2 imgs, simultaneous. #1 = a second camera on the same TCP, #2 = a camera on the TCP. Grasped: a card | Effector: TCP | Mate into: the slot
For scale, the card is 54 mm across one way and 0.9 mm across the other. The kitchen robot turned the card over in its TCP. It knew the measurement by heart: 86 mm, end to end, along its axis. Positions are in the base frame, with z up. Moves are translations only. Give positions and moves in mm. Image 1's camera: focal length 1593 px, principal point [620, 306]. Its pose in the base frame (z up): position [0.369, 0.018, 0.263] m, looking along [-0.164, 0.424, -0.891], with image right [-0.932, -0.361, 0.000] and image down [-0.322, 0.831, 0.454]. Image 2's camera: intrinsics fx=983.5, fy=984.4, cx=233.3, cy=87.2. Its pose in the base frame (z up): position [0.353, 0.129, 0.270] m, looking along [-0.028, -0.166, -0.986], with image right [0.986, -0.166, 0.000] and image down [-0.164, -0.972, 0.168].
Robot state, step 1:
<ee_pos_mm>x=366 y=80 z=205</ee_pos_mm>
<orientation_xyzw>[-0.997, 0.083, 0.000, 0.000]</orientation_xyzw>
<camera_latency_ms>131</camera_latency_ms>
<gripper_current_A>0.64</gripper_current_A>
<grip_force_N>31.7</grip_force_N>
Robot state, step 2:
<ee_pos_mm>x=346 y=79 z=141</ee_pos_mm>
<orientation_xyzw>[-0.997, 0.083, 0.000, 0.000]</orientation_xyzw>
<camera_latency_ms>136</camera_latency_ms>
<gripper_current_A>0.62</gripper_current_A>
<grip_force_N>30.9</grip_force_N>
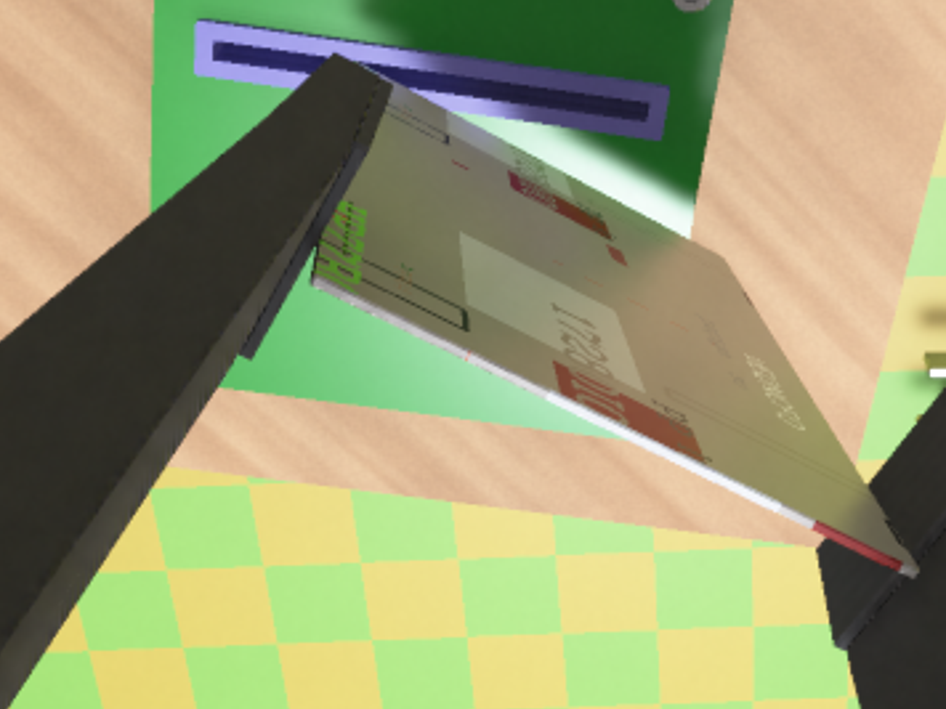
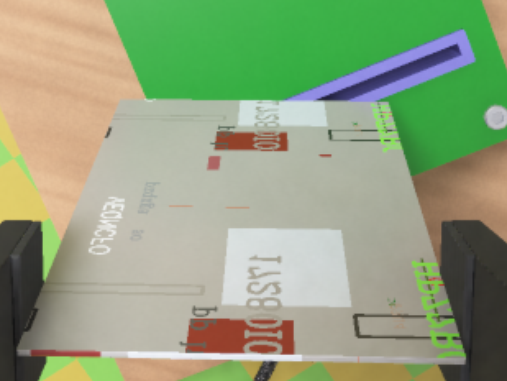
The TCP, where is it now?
x=346 y=79 z=141
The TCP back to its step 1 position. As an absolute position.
x=366 y=80 z=205
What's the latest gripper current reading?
0.62 A
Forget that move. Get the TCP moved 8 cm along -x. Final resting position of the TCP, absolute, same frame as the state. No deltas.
x=266 y=79 z=141
